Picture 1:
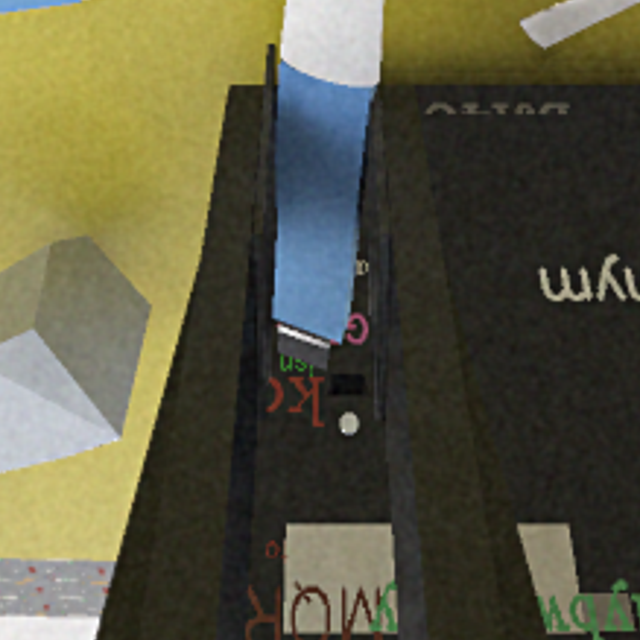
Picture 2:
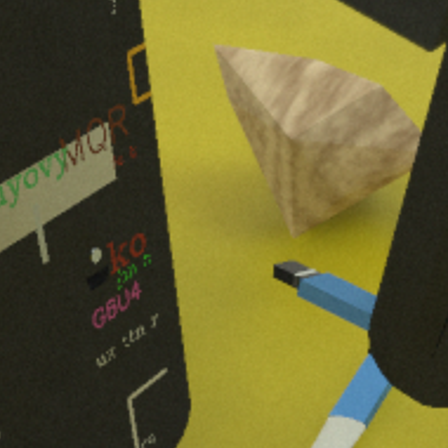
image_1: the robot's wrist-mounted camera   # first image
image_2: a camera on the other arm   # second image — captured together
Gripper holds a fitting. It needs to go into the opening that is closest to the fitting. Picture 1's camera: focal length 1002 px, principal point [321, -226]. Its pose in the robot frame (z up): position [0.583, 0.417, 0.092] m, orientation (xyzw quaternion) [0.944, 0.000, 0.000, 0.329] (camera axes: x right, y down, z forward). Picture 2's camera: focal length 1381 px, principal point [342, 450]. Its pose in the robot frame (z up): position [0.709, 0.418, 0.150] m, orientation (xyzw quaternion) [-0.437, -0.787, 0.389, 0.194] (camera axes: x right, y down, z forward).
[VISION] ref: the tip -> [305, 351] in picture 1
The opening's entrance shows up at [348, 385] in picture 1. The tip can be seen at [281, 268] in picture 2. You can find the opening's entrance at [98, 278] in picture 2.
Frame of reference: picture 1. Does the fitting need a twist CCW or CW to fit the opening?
It needs a 19.1° twist CCW.

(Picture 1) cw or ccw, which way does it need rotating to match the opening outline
ccw

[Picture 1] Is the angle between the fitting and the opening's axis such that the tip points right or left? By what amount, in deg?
left, 3.0°

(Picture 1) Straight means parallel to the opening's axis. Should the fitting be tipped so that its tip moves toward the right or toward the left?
Its tip should move toward the right.

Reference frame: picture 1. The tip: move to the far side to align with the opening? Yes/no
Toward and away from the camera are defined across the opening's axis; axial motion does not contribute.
yes

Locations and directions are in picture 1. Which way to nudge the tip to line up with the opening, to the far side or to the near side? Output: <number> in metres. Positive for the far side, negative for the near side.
0.008

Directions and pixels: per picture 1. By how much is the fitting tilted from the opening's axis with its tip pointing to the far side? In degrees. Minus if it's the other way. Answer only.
-7.2

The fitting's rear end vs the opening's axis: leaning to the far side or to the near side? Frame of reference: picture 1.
far side
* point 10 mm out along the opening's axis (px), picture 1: [349, 347]
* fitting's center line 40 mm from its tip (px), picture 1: [332, 24]
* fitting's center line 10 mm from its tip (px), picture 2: [341, 298]
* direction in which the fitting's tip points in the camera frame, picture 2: [-0.81, -0.44, 0.40]
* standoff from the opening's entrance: 0.030 m
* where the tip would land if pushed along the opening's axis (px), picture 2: [110, 215]
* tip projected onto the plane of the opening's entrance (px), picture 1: [308, 469]

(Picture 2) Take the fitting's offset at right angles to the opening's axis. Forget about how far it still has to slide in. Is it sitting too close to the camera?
Yes

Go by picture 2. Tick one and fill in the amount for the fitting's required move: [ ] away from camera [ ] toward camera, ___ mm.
Away from camera, 2 mm
